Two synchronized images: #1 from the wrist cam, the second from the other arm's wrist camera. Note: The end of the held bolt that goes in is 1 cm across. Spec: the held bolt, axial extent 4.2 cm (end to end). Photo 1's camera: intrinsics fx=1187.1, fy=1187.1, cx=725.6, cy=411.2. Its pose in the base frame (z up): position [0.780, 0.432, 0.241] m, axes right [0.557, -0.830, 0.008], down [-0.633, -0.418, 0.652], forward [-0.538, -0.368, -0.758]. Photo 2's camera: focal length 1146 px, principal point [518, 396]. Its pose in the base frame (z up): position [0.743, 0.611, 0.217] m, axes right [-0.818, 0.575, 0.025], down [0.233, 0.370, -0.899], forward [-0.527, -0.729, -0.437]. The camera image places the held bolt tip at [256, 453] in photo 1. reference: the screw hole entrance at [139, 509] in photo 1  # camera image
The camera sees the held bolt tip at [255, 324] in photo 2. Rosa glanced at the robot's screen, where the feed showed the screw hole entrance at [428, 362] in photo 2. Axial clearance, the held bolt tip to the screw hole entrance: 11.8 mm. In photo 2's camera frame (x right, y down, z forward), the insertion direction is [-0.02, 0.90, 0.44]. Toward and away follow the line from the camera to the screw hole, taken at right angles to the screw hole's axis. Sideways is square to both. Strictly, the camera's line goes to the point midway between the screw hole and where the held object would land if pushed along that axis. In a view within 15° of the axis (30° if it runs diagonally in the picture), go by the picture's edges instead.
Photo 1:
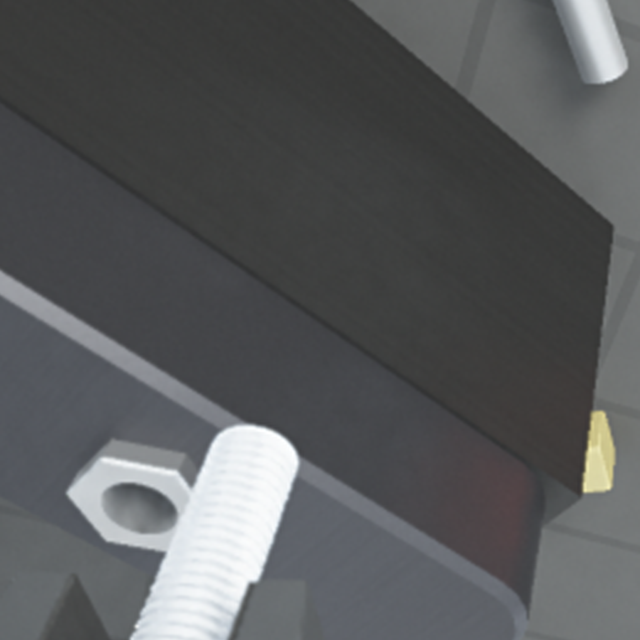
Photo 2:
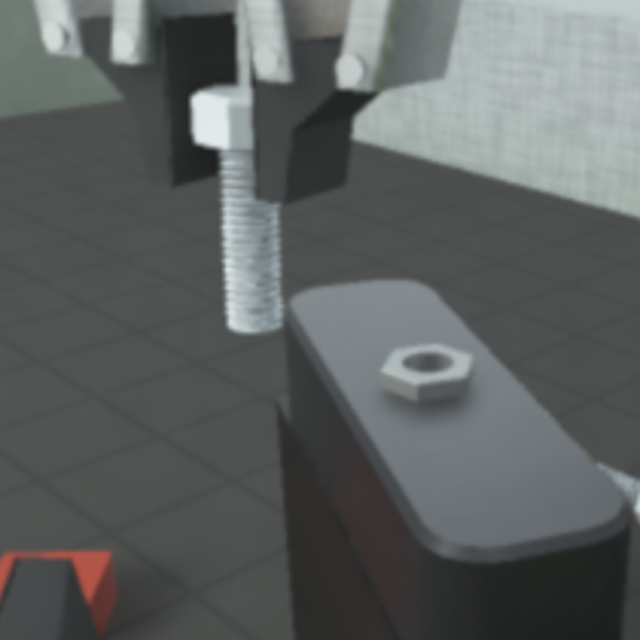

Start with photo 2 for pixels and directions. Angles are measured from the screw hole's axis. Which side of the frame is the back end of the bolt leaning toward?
Right

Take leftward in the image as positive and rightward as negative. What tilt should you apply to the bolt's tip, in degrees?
-2°

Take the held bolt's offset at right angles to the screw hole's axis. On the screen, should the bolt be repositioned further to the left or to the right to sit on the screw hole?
It should be repositioned further to the right.

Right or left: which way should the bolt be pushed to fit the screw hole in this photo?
It should be pushed to the right.

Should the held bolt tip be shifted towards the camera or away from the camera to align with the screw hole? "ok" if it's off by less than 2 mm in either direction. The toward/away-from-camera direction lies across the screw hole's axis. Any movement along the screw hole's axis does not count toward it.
away

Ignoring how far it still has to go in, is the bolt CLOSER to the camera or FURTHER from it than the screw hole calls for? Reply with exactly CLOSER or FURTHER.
CLOSER

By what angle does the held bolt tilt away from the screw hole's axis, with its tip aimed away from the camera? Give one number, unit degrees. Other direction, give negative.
-3

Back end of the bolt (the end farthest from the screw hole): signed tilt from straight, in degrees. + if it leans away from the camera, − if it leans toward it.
3°
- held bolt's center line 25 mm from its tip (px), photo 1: [190, 625]
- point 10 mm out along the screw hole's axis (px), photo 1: [112, 562]
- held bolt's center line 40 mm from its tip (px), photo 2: [246, 103]
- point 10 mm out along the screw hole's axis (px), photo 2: [427, 315]
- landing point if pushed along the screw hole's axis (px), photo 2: [259, 382]
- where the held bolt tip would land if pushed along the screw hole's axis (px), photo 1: [283, 390]

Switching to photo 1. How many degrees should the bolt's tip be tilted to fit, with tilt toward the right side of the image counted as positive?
2°
